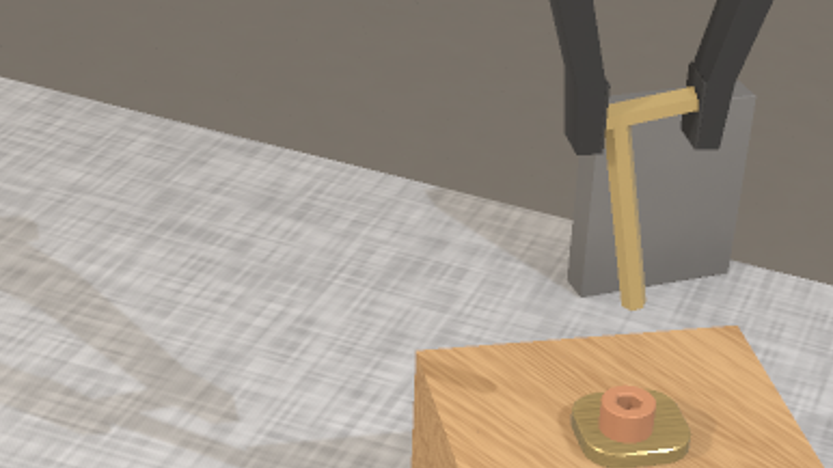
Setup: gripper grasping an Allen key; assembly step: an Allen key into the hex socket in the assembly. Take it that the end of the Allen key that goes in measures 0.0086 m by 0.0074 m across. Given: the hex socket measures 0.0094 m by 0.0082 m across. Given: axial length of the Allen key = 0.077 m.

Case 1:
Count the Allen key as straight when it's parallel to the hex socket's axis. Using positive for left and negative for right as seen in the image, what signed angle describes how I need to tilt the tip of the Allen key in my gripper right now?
10°
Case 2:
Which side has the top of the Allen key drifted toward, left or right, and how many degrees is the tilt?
Left, 10°
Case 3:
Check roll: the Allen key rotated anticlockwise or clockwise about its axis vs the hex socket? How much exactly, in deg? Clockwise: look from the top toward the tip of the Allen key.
Hard to tell from this view: probably between 16° clockwise and 19° anticlockwise. A closer look or another angle would help.
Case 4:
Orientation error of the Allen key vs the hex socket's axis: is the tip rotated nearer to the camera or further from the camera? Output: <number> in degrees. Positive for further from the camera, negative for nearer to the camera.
5
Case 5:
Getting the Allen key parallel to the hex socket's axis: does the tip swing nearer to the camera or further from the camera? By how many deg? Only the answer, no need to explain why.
Nearer, 5°
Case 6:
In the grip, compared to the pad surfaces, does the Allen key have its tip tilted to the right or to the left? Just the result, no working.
Right
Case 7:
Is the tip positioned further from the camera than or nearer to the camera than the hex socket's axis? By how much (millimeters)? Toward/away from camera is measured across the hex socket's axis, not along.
Nearer, 1.6 mm
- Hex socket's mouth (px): (629, 400)
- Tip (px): (633, 304)
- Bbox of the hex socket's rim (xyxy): [616, 393, 641, 408]
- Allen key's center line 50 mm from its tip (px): (622, 177)
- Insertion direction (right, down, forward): [-0.13, 0.80, 0.59]
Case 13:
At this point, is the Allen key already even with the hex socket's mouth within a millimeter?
No
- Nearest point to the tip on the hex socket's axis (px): (641, 303)
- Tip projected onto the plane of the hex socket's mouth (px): (621, 402)
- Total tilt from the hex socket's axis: 11°
